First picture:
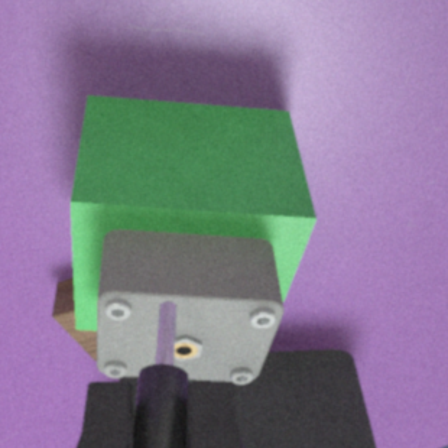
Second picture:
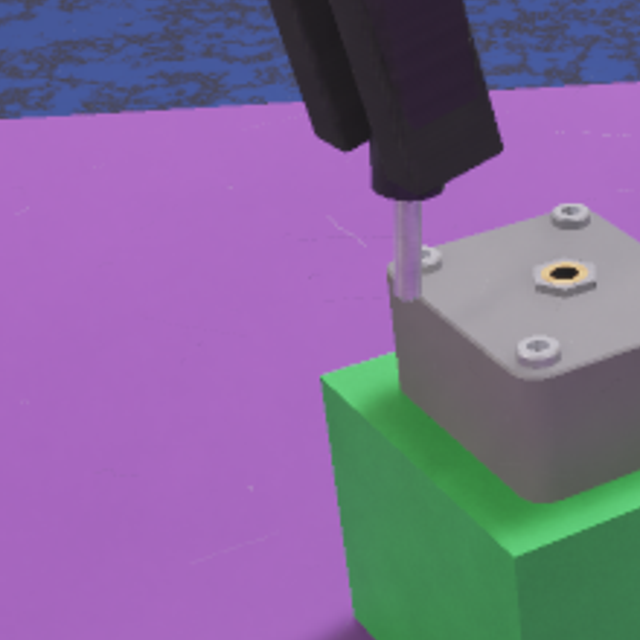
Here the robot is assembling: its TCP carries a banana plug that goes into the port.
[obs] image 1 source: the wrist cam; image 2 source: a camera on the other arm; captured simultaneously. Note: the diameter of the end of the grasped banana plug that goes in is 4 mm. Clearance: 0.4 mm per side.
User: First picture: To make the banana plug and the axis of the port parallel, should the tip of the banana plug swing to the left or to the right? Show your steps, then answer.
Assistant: Tip at (168,304)
30 mm back along its center line: (160,431)
If it were straight, that would be at (169,426)
The difference has a component of 9.4 px to the left
At about 5.17 px/mm, that's 9.4 / 5.17 = 1.8 mm
Its back end leans asin(1.8 / 30) = 3° that way, so its tip points to the right
So: Left
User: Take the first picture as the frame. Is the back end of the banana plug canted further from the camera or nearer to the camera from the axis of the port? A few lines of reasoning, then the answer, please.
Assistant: Tip at (168,304)
30 mm back along its center line: (160,431)
If it were straight, that would be at (169,426)
The difference has a component of 5.2 px further from the camera
At about 2.38 px/mm, that's 5.2 / 2.38 = 2.2 mm
Its back end leans asin(2.2 / 30) = 4° that way, so its tip points nearer to the camera
So: Further
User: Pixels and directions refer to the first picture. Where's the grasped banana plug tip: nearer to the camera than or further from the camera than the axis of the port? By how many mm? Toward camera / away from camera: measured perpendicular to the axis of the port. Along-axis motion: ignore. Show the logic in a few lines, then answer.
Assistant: The first picture: tip at (168,304), port at (184,350)
The second picture: tip at (408,296), port at (564,273)
Let g be the gap along the axis, d the offset away from the first picture's camera, and s the offset to the right in the first picture
s ≈ -3.7 mm
In the first picture it looks -10.5 mm out along the axis: 0.83 g + 0.56 d + 0.01 s = -10.5
In the second picture it looks -23.1 mm across the axis (right is positive): 0.81 d - 0.59 s = -23.1
Solving: g = 8.5 mm, d = -31.2 mm
So: Nearer, 31.2 mm
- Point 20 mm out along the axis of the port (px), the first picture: (185,416)
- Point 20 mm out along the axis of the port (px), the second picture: (557,159)
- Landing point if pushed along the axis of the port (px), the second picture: (413,346)
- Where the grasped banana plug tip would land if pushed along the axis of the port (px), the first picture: (168,276)
